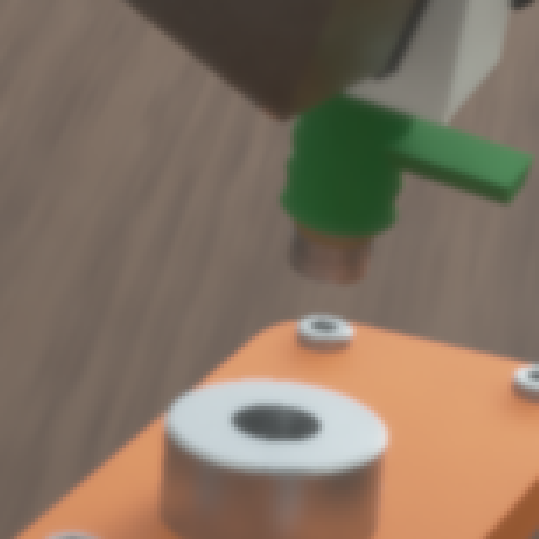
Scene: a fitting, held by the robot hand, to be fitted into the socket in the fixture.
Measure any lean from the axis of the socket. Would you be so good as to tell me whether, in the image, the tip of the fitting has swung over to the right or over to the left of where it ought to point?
It has swung 4° over to the left.
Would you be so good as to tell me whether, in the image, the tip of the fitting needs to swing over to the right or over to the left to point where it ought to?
It needs to swing 4° over to the right.
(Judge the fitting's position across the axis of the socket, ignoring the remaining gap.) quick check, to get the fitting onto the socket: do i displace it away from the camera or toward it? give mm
away from the camera, 1.3 mm
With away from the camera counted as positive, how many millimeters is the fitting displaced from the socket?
-1.3 mm
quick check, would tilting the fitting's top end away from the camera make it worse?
no
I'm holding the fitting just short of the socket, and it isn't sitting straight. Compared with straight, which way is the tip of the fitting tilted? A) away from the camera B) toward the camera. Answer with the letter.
A
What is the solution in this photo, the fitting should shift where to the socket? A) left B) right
A
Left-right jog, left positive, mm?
2.9 mm
